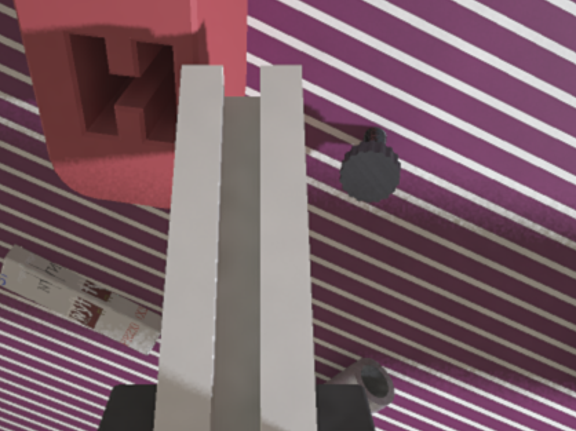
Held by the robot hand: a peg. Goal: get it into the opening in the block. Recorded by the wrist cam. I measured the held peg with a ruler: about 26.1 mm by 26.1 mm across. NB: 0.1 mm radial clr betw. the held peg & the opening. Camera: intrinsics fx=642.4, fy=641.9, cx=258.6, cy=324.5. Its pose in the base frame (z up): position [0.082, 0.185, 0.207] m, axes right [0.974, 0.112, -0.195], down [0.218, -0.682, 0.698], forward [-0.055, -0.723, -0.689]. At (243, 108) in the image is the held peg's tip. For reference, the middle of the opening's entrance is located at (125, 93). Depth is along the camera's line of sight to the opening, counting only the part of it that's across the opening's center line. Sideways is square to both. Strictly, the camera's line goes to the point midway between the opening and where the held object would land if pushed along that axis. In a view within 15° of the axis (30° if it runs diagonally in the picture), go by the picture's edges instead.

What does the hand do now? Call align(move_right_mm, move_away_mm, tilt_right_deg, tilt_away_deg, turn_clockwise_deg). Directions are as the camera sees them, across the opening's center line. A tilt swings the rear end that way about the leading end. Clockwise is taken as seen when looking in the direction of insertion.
align(-25.6, 20.3, -19, -9, 0)
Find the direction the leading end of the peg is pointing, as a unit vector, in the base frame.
[-0.22, 0.28, -0.93]
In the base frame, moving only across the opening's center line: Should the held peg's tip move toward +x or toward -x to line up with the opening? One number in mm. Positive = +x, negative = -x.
-32.0
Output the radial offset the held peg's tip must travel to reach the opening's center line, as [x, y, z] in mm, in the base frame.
[-32.0, -6.8, 0.0]
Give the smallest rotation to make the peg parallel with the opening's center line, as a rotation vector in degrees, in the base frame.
[-16, -13, 0]
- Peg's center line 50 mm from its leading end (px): (240, 291)
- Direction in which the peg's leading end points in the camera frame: [0.00, -0.89, 0.45]
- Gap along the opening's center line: 8.0 mm
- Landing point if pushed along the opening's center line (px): (249, 93)
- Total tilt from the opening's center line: 20.9°
